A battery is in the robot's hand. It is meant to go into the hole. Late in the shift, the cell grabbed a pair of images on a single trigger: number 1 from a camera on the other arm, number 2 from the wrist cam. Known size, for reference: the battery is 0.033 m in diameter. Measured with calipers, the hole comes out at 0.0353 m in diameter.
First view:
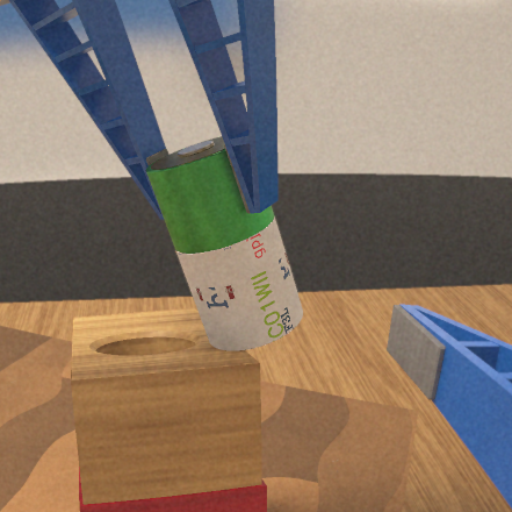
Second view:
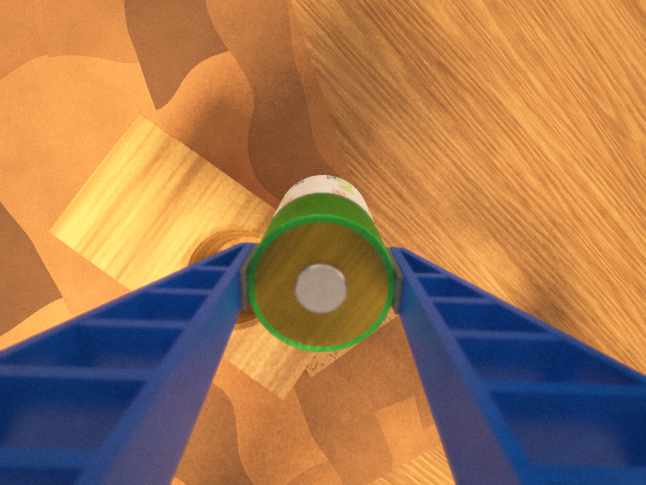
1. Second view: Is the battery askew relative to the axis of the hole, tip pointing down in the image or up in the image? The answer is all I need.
Up
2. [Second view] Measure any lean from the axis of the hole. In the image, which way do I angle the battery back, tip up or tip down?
Tip down
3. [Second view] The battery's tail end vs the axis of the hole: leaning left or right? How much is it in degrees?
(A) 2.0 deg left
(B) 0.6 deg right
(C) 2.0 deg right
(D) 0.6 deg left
A
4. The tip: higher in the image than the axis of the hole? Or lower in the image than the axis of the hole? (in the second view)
Higher
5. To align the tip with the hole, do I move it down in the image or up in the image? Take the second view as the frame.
Down
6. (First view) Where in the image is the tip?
(255, 325)
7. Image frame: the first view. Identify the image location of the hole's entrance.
(145, 342)
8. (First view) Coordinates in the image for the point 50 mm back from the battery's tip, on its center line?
(208, 184)
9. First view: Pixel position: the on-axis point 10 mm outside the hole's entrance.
(143, 313)
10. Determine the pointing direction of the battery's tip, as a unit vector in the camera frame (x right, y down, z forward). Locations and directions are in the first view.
[0.35, 0.88, 0.33]
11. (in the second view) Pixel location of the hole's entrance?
(232, 276)
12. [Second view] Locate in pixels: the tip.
(323, 220)
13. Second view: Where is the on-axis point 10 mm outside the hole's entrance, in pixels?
(227, 276)
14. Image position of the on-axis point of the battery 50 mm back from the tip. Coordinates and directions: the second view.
(321, 269)
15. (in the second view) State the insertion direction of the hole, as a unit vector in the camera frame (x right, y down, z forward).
[-0.03, 0.07, 1.00]
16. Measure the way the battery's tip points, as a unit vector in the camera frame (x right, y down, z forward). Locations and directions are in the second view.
[0.01, -0.29, 0.96]
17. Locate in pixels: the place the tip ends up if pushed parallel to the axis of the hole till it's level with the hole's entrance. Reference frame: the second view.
(322, 222)
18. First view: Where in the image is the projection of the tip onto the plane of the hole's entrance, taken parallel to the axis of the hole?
(256, 342)
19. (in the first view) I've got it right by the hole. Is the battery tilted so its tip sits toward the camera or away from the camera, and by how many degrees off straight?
Tip away from the camera, 13.9°
